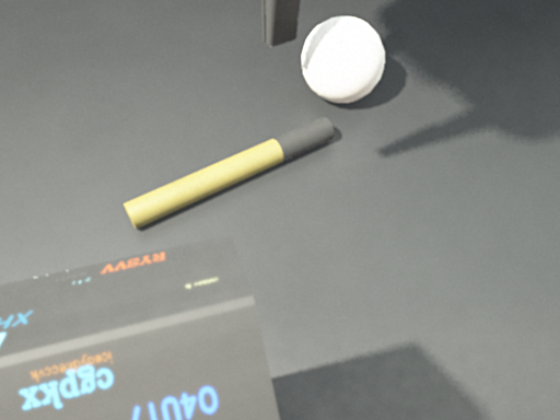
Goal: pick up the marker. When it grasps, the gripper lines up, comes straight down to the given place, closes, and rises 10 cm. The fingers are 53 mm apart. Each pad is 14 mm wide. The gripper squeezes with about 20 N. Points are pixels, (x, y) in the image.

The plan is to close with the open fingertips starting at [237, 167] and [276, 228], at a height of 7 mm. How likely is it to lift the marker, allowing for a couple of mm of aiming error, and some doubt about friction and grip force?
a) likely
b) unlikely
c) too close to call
b
